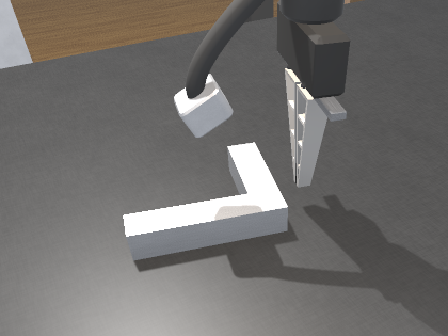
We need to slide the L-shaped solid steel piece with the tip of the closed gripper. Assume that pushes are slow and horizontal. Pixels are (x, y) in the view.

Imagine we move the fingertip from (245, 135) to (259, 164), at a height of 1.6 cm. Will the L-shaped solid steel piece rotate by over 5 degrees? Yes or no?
Yes
